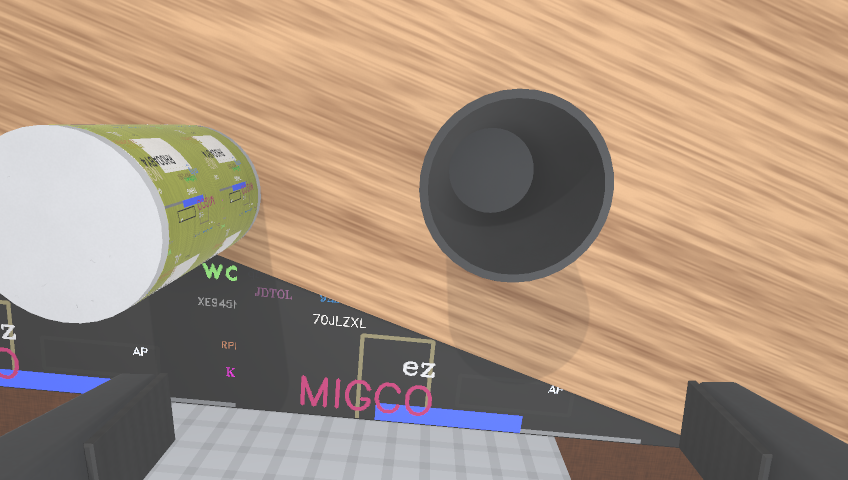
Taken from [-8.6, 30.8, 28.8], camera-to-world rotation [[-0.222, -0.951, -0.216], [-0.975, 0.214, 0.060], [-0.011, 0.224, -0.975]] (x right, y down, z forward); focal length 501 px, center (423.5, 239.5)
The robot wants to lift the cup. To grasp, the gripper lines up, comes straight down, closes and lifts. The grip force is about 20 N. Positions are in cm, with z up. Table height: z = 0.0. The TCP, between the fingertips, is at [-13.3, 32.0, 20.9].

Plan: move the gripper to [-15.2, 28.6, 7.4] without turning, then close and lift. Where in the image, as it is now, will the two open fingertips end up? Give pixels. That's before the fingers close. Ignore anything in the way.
[409, 263] and [613, 265]

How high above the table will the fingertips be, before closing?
7.4 cm

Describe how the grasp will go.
It slips out as the fingers close.

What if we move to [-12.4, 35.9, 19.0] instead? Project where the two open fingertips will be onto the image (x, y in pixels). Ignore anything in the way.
[29, 356] and [450, 362]

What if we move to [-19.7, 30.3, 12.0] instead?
[388, 415] and [629, 419]

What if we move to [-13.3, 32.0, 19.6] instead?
[203, 372] and [651, 379]

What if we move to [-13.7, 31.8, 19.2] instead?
[224, 375] and [653, 381]

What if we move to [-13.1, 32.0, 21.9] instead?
[131, 430] and [715, 438]
